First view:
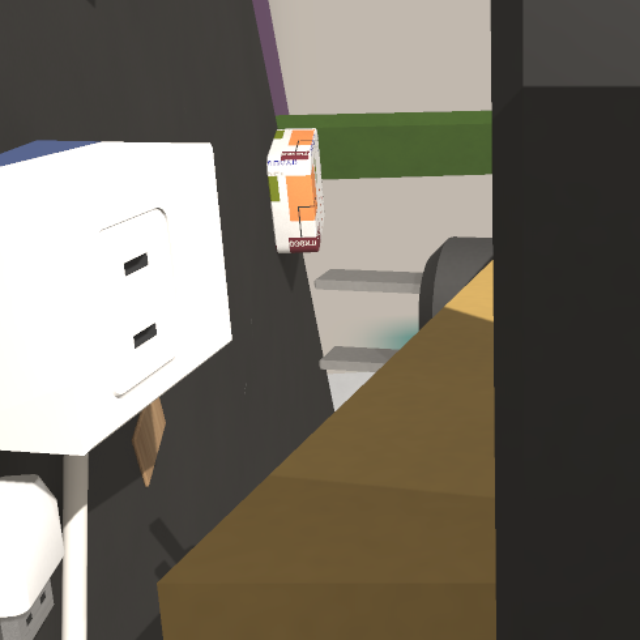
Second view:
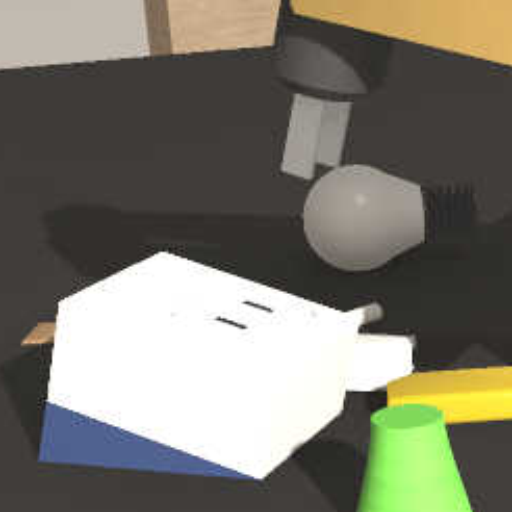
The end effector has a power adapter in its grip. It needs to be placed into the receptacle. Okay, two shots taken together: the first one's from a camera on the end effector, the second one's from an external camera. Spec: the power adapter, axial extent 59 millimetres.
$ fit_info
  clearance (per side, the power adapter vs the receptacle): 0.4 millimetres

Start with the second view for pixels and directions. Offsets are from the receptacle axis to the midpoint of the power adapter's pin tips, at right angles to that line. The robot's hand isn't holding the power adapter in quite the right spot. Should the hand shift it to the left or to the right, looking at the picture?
It should shift it to the left.
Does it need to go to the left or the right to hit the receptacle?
left
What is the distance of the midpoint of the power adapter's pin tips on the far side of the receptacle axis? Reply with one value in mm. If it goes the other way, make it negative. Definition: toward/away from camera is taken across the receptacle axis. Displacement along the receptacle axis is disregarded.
-4.9
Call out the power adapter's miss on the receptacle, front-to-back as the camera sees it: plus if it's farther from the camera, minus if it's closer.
-4.9 mm
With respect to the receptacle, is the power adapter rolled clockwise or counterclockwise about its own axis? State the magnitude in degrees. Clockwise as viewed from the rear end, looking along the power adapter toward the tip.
1° clockwise
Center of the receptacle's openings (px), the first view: (140, 300)
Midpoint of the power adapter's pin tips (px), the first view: (323, 318)
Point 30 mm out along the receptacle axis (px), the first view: (309, 307)
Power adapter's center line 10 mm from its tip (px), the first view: (386, 321)
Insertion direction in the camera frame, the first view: [-0.99, -0.03, 0.14]
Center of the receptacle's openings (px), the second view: (245, 314)
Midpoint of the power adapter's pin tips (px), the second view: (310, 169)
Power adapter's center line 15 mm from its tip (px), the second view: (323, 98)
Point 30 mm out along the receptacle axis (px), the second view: (267, 182)
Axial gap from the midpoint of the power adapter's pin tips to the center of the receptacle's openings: 35.9 mm
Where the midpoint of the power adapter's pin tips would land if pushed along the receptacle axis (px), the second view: (281, 329)
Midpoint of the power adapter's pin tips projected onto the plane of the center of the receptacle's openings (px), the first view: (108, 309)
